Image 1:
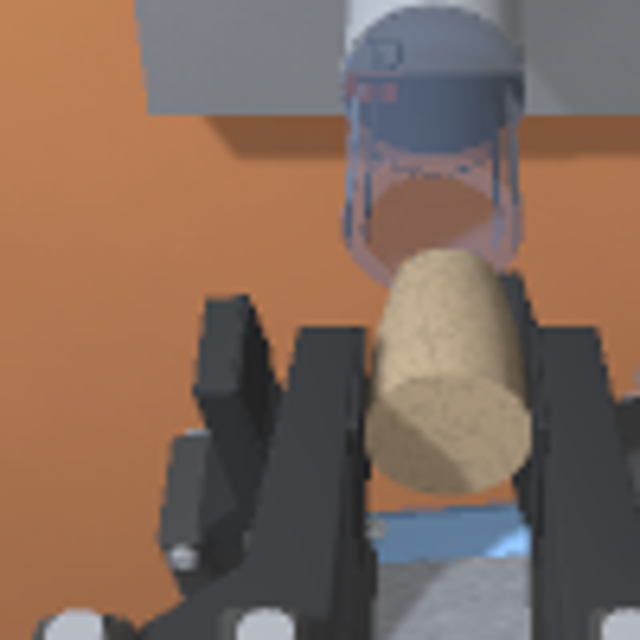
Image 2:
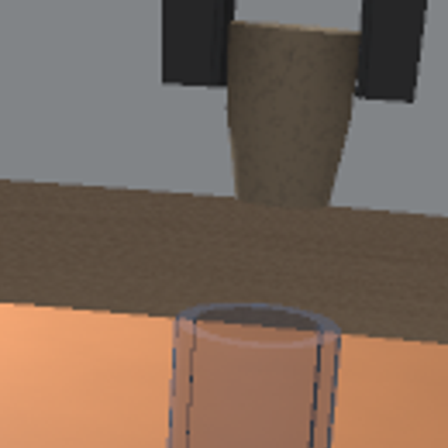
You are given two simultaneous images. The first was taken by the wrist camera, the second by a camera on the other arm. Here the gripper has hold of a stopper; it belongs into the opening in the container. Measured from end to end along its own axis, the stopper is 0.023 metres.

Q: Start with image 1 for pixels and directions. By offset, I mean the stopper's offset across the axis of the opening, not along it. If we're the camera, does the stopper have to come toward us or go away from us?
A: away from us

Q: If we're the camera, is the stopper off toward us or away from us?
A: toward us

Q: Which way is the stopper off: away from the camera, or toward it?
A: toward

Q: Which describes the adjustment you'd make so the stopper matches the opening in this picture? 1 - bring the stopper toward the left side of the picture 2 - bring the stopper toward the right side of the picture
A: 1
